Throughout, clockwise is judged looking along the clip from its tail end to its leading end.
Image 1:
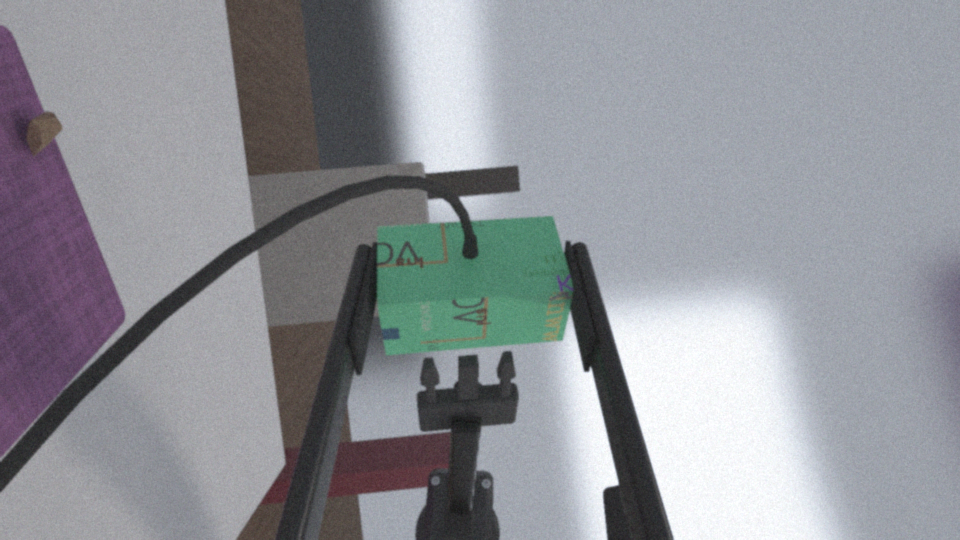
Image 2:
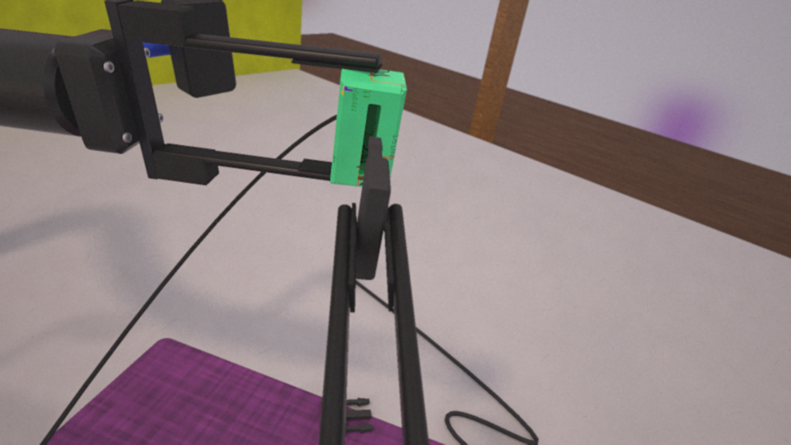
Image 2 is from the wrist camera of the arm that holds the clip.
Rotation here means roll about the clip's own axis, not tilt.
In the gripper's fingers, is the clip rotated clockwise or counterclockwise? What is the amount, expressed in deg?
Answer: 9° clockwise
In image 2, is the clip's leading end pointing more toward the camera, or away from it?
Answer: away
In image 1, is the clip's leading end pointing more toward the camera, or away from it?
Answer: toward
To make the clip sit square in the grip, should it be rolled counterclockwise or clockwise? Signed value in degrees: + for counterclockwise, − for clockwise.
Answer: 9
